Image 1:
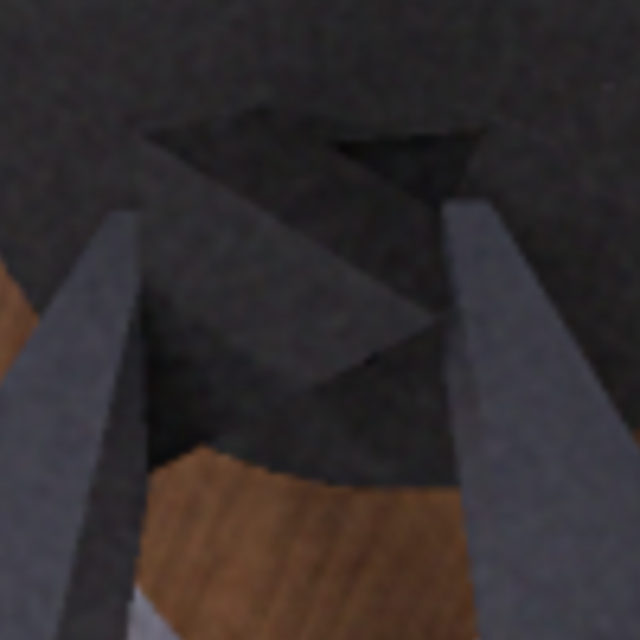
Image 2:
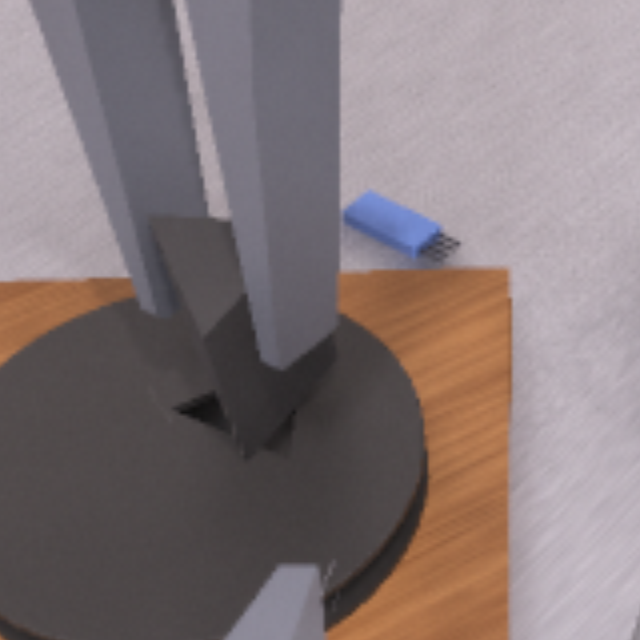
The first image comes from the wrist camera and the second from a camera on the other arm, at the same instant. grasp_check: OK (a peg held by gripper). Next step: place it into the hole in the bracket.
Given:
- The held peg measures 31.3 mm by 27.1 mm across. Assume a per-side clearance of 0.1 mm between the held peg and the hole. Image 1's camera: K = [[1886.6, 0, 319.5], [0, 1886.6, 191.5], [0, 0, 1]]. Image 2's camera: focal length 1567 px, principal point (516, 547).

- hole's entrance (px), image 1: (353, 219)
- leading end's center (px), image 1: (341, 246)
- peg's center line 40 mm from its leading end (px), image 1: (253, 301)
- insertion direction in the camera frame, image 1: [0.07, -0.28, 0.96]
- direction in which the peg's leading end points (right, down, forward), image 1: [0.21, -0.10, 0.97]
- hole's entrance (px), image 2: (253, 406)
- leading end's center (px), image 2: (260, 389)
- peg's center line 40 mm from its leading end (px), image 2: (225, 276)
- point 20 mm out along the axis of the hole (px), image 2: (237, 337)
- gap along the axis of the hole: 4.2 mm
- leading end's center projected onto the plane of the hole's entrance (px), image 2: (263, 403)
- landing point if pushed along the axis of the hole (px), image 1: (344, 235)
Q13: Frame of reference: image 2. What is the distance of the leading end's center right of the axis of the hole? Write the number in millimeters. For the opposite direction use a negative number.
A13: 2.2
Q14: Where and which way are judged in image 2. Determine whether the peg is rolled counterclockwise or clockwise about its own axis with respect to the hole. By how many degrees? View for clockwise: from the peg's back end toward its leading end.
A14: clockwise, 35°
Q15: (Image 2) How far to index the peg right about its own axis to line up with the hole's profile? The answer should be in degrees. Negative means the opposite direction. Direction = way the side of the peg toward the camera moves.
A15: 35
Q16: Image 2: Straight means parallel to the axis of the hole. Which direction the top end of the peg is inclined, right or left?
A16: It is inclined to the left.
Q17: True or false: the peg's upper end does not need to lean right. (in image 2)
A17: false
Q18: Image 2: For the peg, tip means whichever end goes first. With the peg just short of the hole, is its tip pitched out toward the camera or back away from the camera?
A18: Back away from the camera
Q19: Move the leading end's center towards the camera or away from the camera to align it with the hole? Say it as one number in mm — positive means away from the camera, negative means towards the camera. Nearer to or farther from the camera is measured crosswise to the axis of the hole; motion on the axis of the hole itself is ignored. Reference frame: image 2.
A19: -0.3
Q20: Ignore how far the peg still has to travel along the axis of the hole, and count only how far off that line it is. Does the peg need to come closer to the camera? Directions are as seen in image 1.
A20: Yes.
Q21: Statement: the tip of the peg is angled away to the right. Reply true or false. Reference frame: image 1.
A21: true
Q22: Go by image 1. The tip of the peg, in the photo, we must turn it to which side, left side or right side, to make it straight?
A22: left
